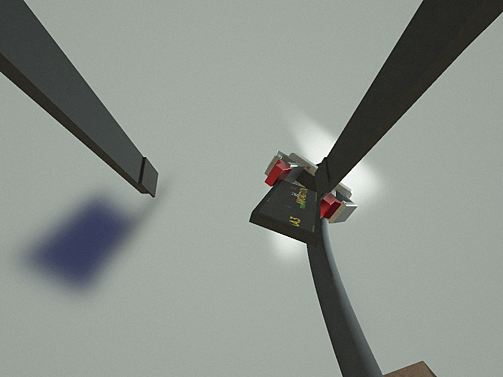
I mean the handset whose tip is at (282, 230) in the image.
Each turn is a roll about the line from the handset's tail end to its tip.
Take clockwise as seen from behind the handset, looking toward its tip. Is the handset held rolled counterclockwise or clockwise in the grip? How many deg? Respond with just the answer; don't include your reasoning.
Clockwise, 15.6°
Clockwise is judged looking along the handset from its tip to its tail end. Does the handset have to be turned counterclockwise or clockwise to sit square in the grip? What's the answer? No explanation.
Clockwise
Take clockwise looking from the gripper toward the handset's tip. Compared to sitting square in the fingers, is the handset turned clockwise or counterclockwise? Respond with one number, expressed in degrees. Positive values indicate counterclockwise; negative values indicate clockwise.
-15.6
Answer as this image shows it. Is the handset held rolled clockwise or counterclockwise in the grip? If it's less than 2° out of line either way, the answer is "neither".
Counterclockwise
